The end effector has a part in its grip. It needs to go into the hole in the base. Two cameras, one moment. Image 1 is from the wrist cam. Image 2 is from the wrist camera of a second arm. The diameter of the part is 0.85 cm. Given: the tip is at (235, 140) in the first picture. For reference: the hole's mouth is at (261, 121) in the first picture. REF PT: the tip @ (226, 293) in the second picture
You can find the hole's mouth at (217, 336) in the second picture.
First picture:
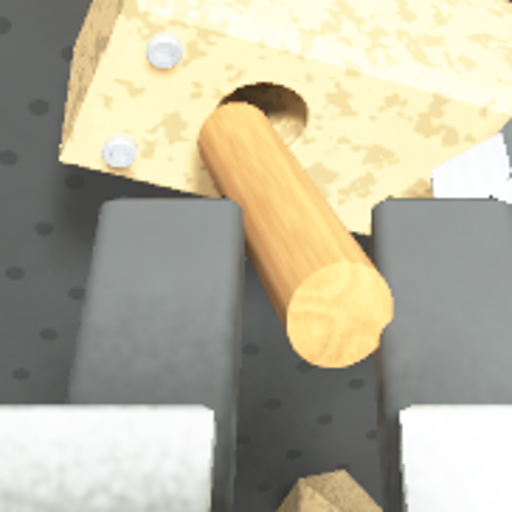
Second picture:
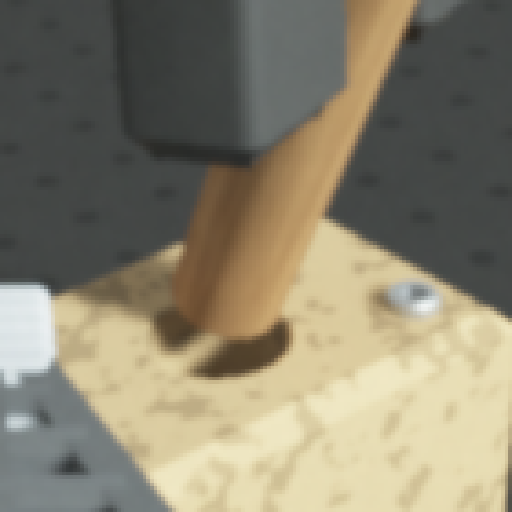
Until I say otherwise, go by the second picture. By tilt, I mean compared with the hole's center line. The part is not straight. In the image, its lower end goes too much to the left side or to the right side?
left
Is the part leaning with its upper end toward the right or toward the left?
Its upper end is leaning toward the right.
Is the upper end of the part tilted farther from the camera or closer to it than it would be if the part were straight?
closer
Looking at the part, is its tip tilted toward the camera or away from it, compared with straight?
away
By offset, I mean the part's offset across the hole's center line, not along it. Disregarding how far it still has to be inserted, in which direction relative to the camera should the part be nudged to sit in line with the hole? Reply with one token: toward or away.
toward
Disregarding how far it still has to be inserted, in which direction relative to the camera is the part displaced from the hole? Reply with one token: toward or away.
away
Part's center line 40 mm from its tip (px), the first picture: (337, 310)
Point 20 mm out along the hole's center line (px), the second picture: (210, 92)
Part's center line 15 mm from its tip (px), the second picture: (277, 161)
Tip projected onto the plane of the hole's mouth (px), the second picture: (227, 314)
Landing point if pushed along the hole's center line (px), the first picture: (234, 128)
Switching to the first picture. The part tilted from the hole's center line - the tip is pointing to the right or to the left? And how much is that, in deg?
Left, 11°
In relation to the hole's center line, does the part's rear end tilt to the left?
No
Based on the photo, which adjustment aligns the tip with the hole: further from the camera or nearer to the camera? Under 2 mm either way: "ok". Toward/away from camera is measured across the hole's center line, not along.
ok
